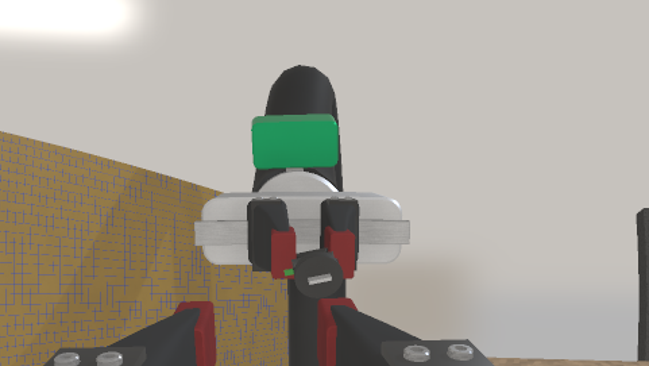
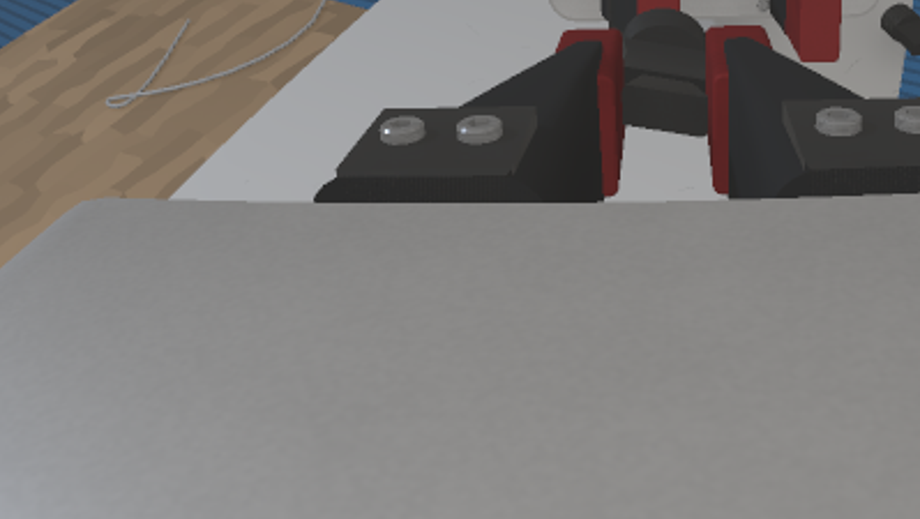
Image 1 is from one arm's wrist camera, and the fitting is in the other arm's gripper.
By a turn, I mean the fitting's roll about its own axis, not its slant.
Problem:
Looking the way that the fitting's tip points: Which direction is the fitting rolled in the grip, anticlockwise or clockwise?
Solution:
Clockwise
